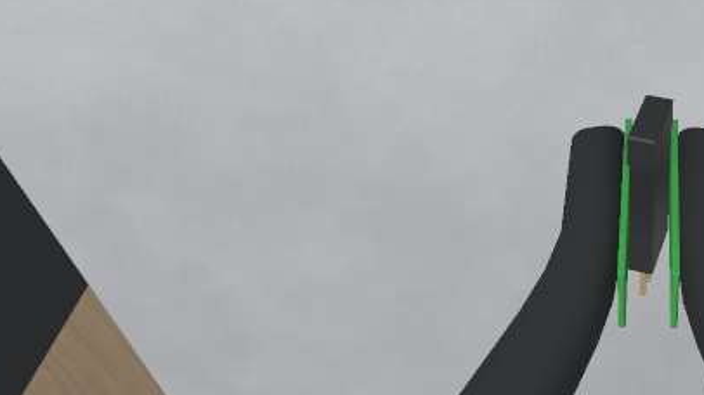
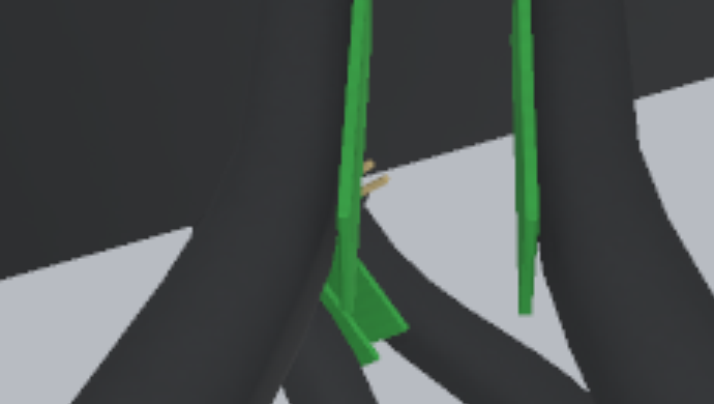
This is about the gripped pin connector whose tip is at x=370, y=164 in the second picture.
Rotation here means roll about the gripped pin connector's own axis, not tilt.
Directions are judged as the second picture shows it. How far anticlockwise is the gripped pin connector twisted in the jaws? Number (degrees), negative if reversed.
14
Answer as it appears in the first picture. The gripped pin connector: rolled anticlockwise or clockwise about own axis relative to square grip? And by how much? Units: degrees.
14° clockwise
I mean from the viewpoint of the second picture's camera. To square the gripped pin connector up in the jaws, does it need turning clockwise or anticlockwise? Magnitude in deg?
14° clockwise
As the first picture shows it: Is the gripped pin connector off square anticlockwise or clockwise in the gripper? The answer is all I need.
Clockwise
